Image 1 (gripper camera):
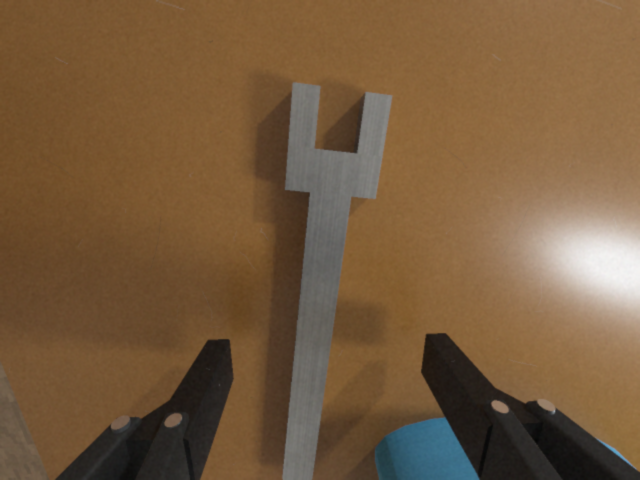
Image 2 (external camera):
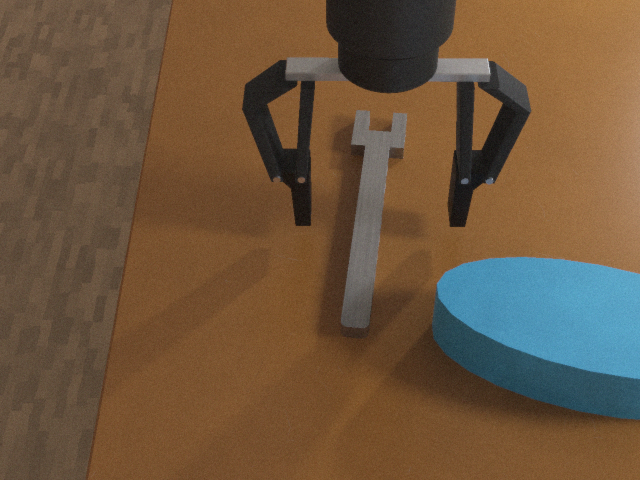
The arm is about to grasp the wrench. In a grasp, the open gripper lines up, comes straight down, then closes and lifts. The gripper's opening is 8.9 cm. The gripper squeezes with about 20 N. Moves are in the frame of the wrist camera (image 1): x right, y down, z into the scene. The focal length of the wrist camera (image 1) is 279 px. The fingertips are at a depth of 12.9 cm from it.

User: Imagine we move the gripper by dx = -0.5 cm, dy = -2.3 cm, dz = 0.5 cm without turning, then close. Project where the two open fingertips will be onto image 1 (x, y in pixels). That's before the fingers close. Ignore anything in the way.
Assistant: [224, 306] and [409, 302]

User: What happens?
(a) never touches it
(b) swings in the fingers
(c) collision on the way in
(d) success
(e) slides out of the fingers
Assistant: d

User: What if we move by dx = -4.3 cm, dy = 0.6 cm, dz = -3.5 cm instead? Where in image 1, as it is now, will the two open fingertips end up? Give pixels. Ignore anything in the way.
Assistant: [68, 423] and [337, 412]

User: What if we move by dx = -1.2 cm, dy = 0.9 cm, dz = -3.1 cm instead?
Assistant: [169, 423] and [421, 413]

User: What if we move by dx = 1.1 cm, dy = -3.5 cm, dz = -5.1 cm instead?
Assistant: [211, 310] and [525, 303]

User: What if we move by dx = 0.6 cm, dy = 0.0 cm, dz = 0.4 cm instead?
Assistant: [247, 356] and [432, 350]

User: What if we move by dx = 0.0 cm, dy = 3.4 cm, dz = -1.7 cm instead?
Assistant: [218, 465] and [438, 454]

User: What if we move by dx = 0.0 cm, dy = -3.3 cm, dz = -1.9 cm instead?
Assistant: [216, 296] and [440, 291]
